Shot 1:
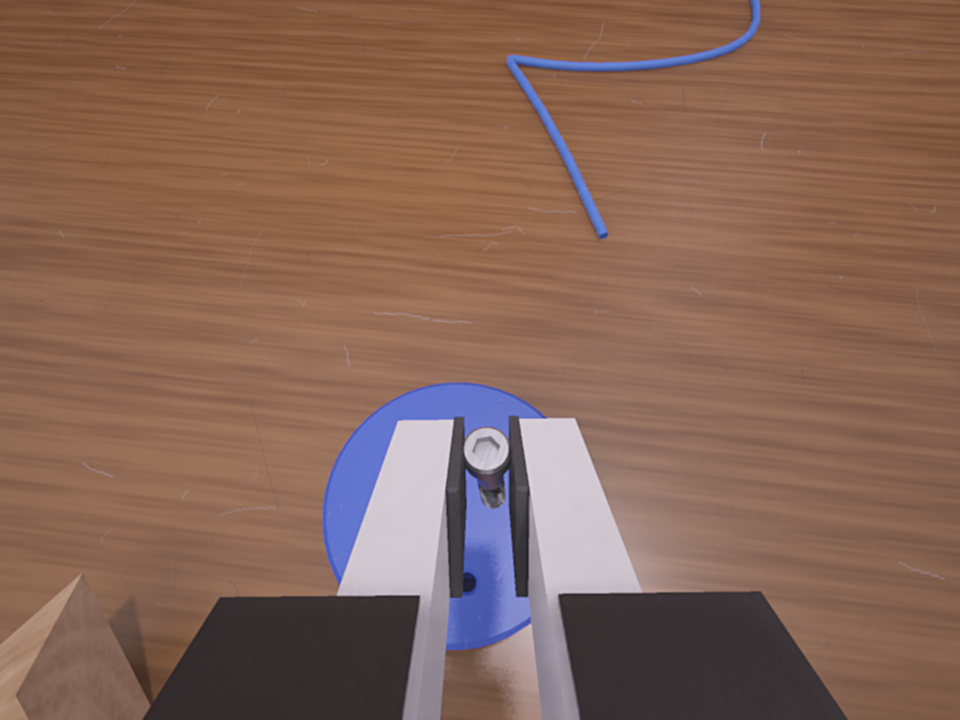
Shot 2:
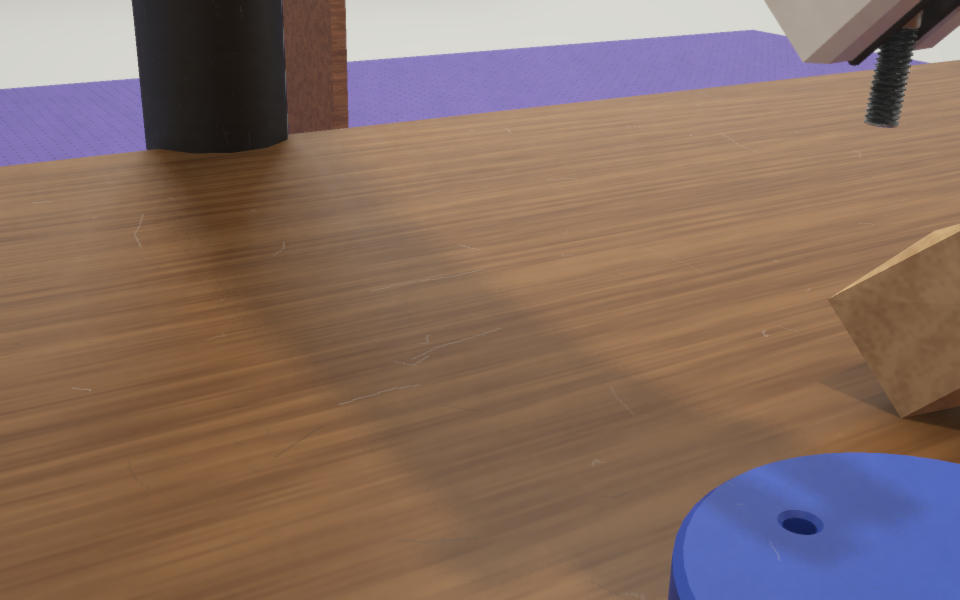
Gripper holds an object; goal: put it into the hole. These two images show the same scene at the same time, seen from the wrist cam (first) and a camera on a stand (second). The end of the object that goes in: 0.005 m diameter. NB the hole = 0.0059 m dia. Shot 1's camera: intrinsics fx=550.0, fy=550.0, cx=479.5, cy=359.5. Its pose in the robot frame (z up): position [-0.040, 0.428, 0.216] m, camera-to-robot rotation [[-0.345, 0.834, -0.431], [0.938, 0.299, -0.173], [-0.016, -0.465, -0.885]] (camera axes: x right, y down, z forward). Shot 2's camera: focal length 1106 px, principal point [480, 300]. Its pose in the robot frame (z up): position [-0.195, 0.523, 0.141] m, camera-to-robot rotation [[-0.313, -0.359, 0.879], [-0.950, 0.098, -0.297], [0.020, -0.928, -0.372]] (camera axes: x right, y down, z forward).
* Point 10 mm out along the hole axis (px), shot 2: [807, 472]
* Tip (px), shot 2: [880, 124]
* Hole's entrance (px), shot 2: [800, 522]
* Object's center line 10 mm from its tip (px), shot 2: [895, 53]
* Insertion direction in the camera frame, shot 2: [-0.02, 0.93, 0.37]

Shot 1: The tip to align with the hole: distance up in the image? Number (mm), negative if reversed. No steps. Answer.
-8.2
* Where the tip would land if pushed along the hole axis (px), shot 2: [812, 559]
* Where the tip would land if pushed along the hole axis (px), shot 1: [492, 554]
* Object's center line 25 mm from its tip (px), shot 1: [487, 454]
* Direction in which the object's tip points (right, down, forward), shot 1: [0.06, 0.49, 0.87]

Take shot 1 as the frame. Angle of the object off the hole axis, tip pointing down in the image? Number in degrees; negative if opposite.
2
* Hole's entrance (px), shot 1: [466, 581]
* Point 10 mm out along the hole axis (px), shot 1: [465, 578]
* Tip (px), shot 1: [493, 497]
